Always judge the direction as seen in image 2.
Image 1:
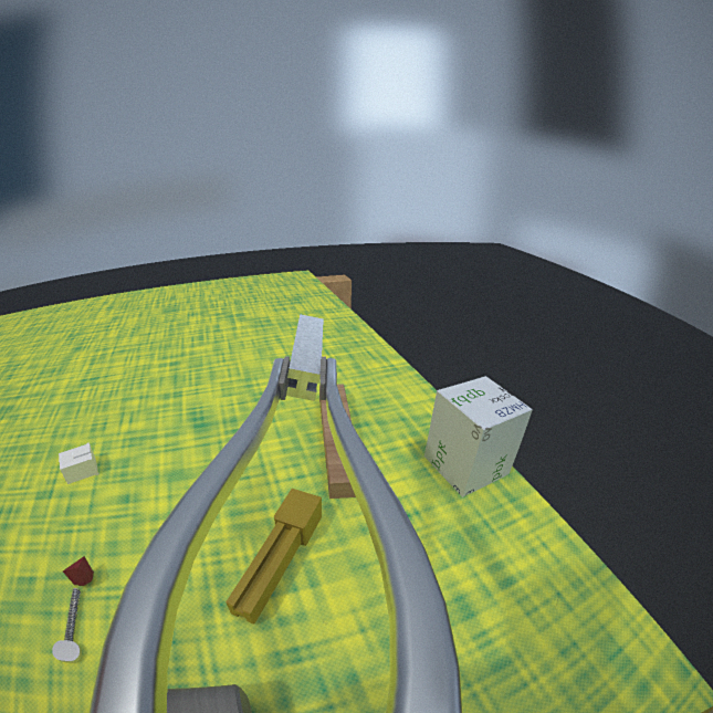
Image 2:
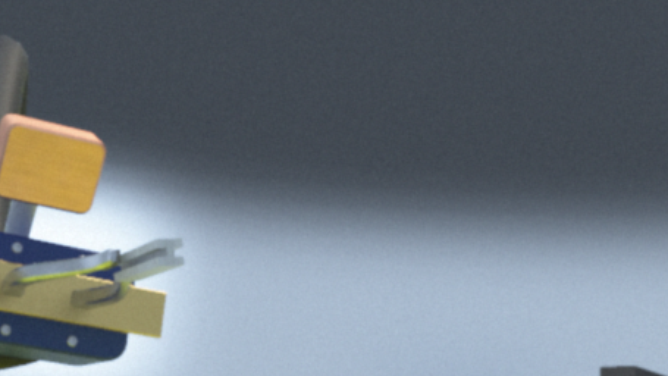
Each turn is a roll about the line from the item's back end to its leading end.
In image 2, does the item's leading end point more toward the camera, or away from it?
Toward

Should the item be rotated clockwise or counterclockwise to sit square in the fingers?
Clockwise
